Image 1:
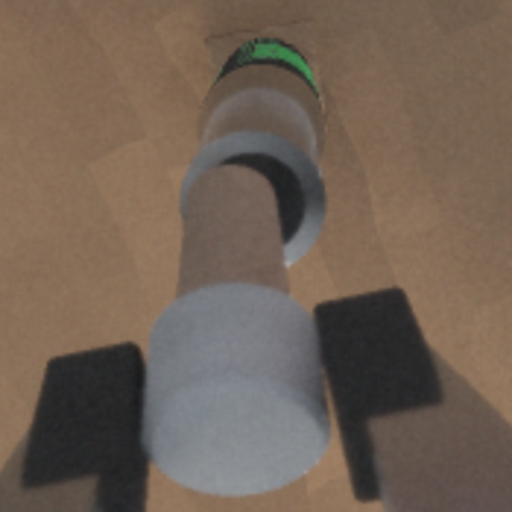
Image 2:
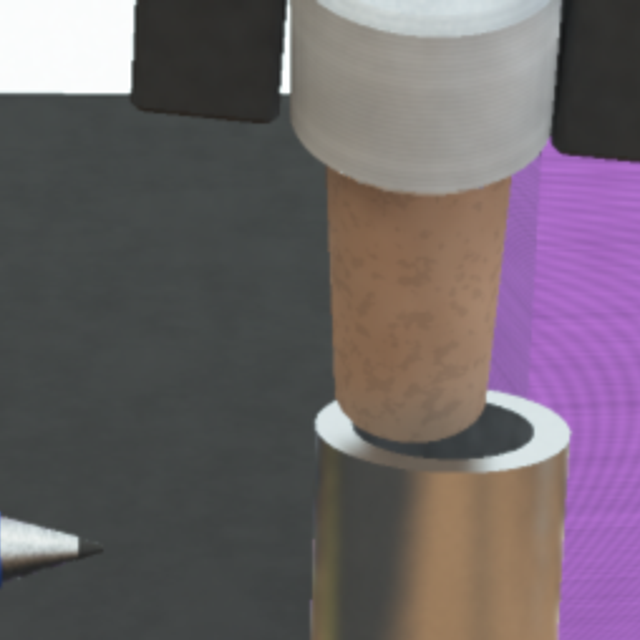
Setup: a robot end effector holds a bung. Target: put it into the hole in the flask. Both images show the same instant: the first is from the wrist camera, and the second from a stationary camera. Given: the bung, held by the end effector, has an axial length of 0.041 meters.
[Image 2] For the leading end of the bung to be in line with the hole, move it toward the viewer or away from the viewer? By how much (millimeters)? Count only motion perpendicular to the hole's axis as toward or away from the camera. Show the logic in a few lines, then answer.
Image 2: tip at (411, 391), hole at (443, 427)
Image 1: tip at (231, 202), hole at (253, 205)
Let g be the gap along the axis, d the offset away from image 2's camera, and s the offset to the right in image 2
s ≈ -2.7 mm
In image 2 it looks 2.7 mm out along the axis: 0.94 g + 0.34 d = 2.7
In image 1 it looks 0.1 mm out along the axis: 0.26 g - 0.93 d - 0.26 s = 0.1
Solving: g = 2.4 mm, d = 1.3 mm
=> Toward, 1.3 mm
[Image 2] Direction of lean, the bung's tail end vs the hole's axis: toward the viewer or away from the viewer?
Toward
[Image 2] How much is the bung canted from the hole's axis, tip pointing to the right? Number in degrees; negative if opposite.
0
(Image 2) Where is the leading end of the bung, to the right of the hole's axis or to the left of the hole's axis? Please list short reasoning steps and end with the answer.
Tip at (411, 391), hole at (443, 427)
Gap along the axis ≈ 2.4 mm
Pushed straight in, it lands at (410, 419)
Its miss has a component of 33.8 px to the left
Scale that way ≈ 12.59 px/mm
Offset = 33.8 / 12.59 = 2.7 mm
=> Left
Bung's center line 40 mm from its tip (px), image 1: (237, 441)
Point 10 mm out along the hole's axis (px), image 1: (250, 225)
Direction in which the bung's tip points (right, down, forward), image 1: [-0.08, -0.70, 0.71]
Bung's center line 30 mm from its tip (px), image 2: (423, 76)
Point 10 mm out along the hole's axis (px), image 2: (448, 306)
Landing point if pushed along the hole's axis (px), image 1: (232, 198)
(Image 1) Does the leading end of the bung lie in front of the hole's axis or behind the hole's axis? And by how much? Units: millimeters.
In front, 0.4 mm
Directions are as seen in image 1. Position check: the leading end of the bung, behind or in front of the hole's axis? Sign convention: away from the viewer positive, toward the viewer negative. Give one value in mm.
-0.4
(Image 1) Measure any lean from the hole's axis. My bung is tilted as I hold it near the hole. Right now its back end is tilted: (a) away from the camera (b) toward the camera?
a
